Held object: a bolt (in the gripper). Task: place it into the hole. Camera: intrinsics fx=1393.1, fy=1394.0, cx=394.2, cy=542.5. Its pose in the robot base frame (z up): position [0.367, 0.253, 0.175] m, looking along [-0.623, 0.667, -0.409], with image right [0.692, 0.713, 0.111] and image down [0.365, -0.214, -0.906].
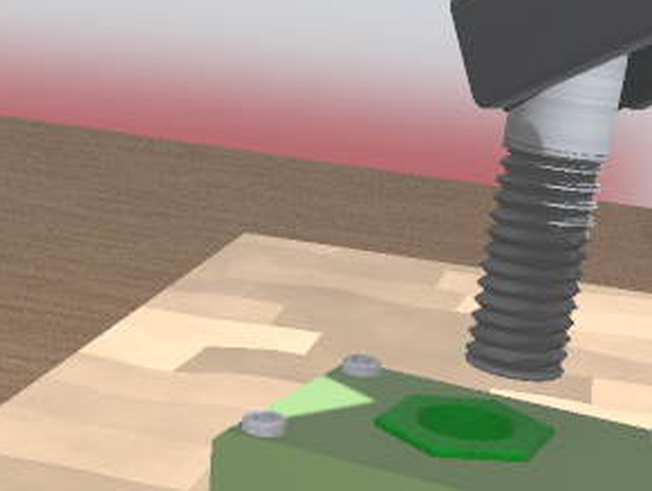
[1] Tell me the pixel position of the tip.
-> [513, 367]

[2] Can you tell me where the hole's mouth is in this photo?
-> [466, 422]

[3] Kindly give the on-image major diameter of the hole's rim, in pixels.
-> 105 px

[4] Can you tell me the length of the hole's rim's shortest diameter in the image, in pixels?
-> 34 px

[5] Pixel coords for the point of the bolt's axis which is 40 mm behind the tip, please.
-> [564, 100]

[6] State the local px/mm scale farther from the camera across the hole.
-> 2.1

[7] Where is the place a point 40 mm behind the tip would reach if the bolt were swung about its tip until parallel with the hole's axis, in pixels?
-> [553, 100]

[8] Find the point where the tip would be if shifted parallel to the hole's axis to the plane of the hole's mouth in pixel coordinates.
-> [505, 414]

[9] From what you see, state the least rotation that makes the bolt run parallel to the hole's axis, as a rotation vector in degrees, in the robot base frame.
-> [3, 0, 0]

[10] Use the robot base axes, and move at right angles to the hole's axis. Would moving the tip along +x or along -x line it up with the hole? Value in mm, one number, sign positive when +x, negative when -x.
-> -0.4

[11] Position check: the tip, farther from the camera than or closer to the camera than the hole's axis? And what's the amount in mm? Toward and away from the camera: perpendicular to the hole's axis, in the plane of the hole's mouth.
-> farther, 6.5 mm

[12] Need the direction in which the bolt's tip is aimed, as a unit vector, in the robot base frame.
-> [0.00, -0.05, -1.00]

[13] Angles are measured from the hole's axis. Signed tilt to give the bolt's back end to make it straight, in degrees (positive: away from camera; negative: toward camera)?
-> -2°

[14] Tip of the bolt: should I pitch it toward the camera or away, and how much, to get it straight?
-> Away, 2°

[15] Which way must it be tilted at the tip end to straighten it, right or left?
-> right

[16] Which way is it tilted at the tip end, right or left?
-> left

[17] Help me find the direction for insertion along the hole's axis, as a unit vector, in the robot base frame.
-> [0.00, 0.00, -1.00]
